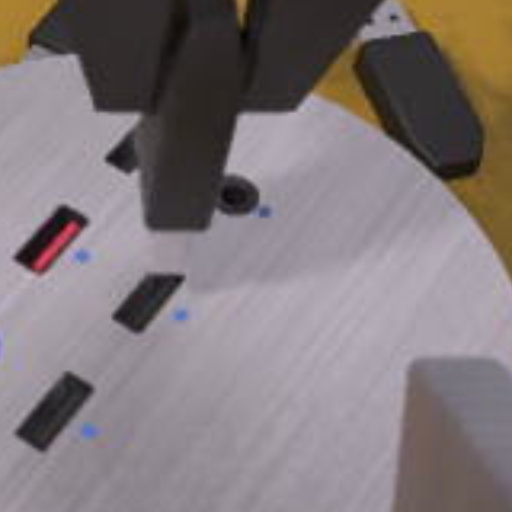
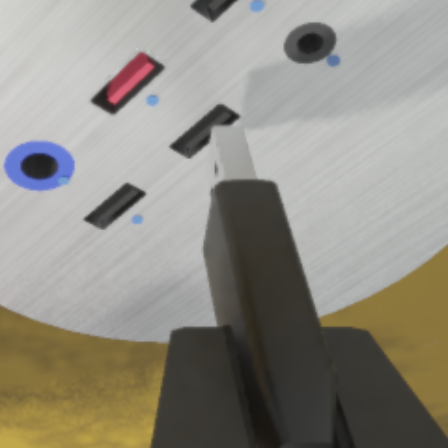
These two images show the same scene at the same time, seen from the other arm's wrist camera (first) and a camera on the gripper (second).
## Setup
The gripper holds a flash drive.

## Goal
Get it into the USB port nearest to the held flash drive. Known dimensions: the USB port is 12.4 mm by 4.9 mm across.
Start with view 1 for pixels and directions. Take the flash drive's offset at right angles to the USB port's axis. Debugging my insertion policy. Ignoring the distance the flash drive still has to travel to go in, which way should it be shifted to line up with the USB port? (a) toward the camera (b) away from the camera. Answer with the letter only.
a
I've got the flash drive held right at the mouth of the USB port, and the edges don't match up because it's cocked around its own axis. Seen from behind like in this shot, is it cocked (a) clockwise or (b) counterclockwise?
b
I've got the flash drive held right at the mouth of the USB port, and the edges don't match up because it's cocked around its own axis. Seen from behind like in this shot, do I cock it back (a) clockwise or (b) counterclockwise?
a
